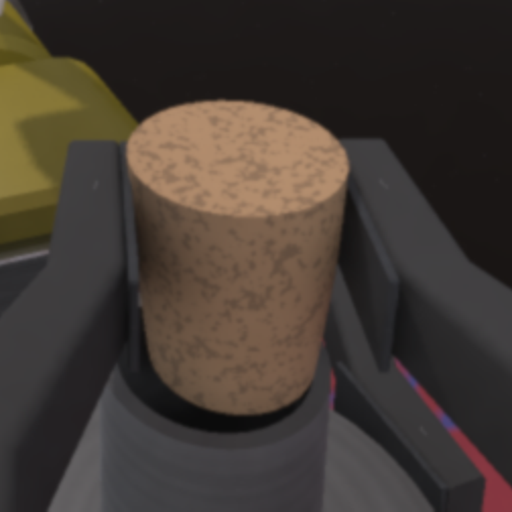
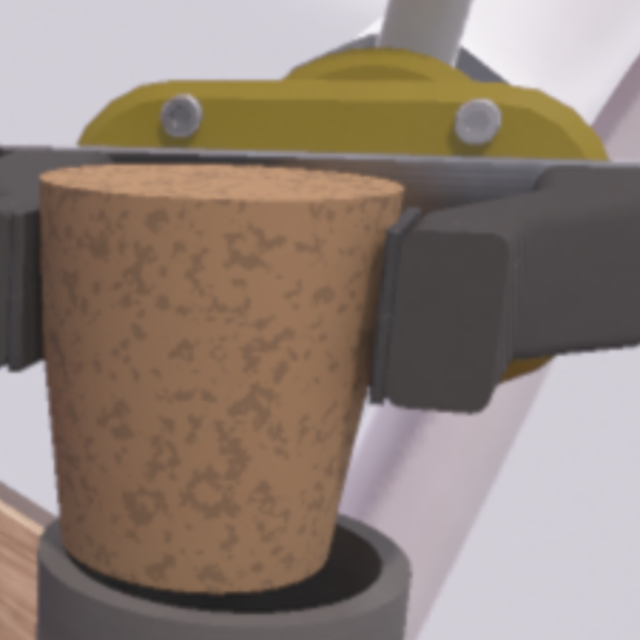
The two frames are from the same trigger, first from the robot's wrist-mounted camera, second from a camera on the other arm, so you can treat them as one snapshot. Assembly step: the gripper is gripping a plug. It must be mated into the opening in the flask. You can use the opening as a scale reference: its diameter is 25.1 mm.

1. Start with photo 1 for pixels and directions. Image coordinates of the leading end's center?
(231, 348)
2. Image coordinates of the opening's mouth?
(213, 353)
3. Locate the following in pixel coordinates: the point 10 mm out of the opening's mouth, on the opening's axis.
(215, 287)
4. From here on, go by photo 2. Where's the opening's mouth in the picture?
(220, 549)
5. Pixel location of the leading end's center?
(192, 539)
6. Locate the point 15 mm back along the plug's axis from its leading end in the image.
(205, 357)
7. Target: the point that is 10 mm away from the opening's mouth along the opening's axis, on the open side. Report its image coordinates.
(228, 429)
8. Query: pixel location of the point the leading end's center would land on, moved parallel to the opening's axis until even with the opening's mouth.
(191, 546)
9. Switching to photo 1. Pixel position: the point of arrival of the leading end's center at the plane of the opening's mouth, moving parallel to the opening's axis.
(230, 352)
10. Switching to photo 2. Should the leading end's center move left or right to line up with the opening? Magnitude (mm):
2 mm right
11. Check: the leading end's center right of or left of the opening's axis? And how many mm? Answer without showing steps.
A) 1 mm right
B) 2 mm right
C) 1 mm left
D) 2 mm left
D
